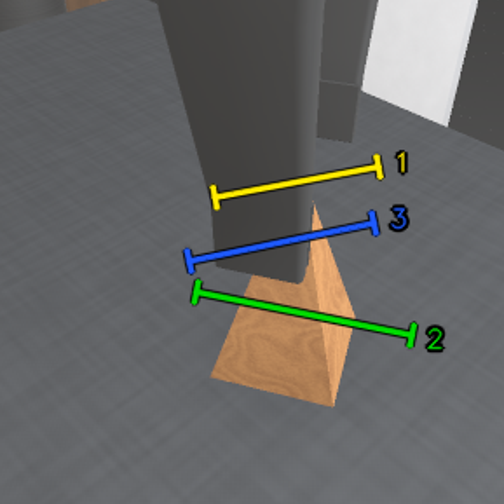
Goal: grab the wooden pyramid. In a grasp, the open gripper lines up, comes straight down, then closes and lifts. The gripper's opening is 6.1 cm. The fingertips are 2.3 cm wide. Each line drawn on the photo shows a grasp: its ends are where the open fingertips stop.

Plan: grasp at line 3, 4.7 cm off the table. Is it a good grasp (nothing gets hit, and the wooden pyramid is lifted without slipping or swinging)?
Yes
